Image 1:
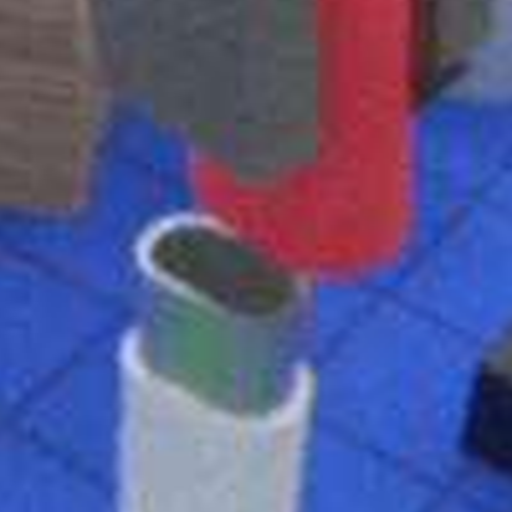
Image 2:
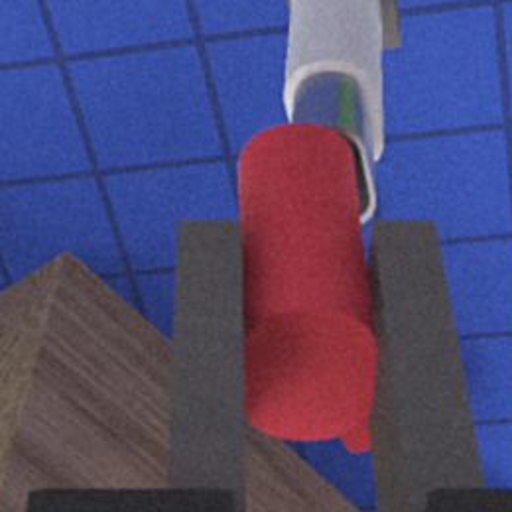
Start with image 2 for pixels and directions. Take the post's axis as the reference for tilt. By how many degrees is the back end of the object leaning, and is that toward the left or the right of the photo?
5°, toward the right.
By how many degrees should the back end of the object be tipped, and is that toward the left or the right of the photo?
5°, toward the left.
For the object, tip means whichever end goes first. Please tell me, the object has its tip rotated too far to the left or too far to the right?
Too far to the left.
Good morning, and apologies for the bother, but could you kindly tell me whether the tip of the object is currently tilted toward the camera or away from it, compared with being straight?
Toward
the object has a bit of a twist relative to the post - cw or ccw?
cw
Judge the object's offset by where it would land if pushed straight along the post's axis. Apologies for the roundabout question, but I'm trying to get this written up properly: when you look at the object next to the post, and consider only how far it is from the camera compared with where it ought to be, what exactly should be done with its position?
Move it farther from the camera
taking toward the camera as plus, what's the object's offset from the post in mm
+5 mm
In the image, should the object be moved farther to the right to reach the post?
Yes
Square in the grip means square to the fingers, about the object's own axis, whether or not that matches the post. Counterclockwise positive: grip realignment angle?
-2°
